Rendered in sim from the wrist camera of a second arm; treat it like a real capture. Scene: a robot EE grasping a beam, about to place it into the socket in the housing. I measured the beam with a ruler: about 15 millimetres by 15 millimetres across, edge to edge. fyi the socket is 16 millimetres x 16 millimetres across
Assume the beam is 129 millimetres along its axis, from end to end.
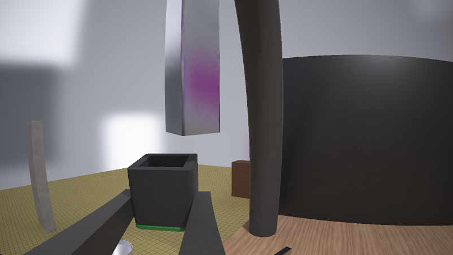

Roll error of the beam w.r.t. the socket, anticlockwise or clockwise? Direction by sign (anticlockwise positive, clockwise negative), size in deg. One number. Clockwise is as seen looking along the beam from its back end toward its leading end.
35.6

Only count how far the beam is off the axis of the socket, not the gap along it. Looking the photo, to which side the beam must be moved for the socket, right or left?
Left

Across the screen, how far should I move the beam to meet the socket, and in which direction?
10 mm to the left

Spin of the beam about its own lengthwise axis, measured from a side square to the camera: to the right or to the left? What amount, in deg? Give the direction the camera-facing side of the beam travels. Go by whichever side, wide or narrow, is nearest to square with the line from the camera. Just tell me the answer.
right, 29.0°
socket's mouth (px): (165, 160)
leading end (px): (191, 131)
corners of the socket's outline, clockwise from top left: (137, 166), (151, 155), (189, 155), (183, 167)
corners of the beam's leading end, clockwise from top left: (164, 131), (199, 128), (221, 132), (182, 136)
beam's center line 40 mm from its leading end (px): (191, 24)
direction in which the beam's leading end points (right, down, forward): [0.00, 0.98, 0.21]
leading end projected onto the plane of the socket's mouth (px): (192, 159)
